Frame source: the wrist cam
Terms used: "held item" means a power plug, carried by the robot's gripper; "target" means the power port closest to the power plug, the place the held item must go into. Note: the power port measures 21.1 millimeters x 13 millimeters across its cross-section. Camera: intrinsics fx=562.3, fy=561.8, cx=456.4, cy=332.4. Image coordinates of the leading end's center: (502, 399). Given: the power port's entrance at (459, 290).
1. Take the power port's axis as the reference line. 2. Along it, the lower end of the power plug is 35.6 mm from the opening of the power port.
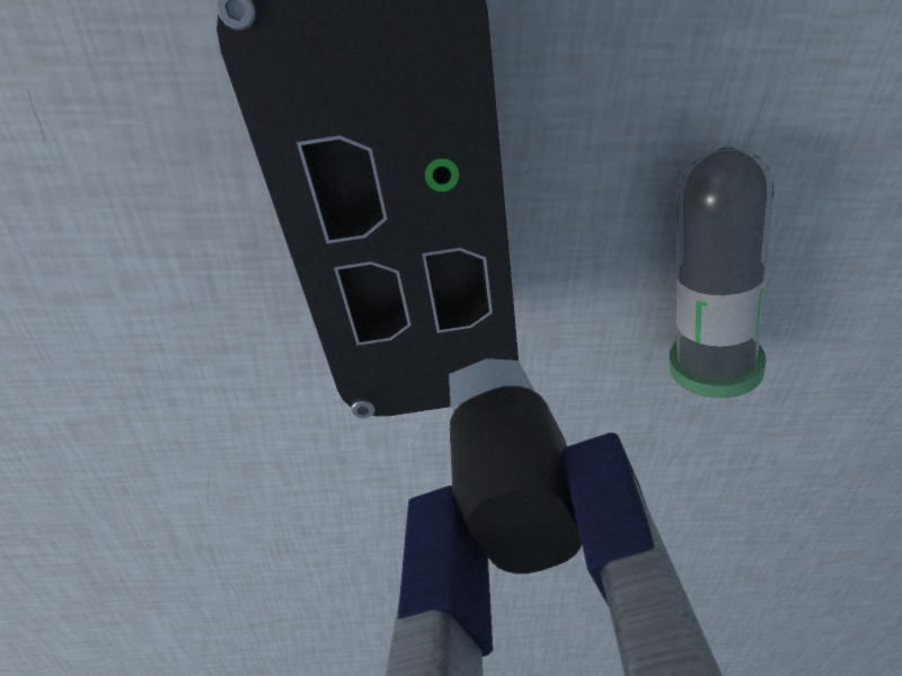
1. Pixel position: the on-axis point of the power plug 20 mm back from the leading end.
(516, 479)

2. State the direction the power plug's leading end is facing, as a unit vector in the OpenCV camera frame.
[-0.04, -0.54, 0.84]

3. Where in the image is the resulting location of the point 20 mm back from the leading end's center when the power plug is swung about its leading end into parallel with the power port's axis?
(520, 483)

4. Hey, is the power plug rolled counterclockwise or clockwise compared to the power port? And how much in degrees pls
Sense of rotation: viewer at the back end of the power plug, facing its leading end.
18° counterclockwise

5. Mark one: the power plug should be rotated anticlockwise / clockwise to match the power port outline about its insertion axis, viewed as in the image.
clockwise

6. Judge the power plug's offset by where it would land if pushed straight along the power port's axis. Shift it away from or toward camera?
Toward

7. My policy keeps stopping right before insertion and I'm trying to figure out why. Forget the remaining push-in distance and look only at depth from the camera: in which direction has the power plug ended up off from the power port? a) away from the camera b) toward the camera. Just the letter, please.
a

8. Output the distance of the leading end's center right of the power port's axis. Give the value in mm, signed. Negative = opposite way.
4.7

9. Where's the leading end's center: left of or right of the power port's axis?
right

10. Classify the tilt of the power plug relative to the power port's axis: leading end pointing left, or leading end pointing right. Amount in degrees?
1° right

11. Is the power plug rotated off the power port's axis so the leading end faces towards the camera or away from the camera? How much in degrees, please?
3° away

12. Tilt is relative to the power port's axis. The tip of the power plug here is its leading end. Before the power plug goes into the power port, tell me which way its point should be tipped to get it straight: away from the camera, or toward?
Toward

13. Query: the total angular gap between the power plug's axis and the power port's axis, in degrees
3
